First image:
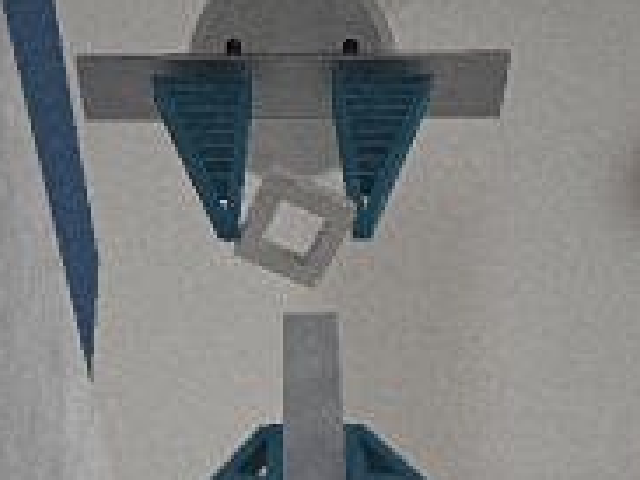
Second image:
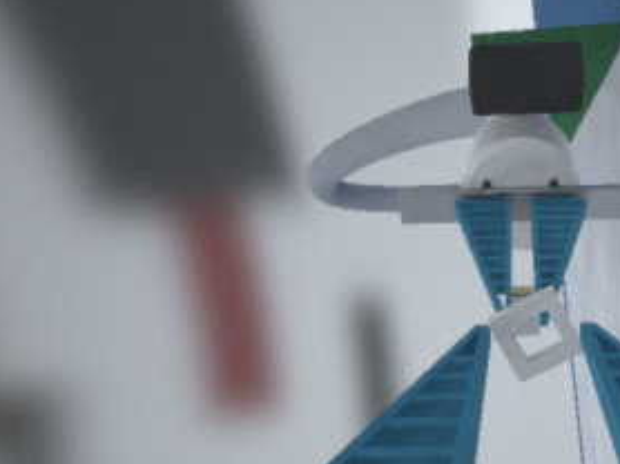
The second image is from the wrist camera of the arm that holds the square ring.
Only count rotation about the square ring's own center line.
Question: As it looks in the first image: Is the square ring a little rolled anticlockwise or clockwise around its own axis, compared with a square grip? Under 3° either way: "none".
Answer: Clockwise
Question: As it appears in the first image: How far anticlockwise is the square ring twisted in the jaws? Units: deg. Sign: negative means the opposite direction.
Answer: -26
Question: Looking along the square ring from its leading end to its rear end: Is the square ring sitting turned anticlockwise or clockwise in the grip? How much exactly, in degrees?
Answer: 26° clockwise
